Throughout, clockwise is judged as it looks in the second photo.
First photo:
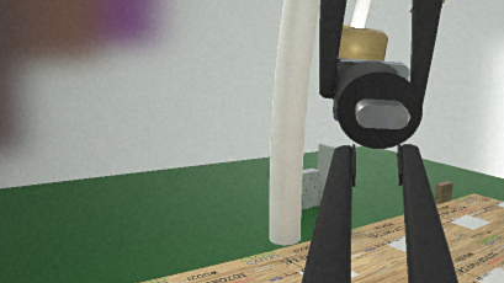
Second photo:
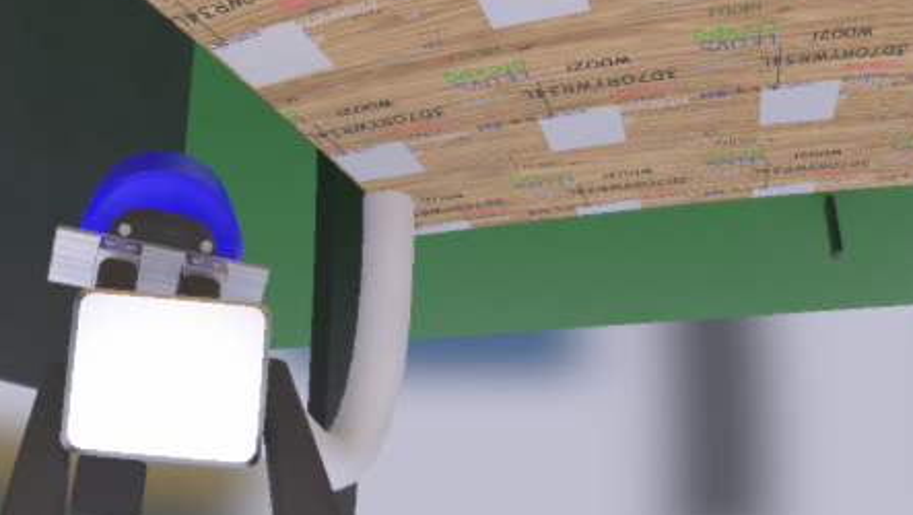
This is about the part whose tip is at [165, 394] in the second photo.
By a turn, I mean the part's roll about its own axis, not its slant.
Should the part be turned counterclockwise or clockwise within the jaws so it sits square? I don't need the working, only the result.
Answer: counterclockwise
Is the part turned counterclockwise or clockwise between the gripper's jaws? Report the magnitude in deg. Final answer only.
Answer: clockwise, 6 degrees
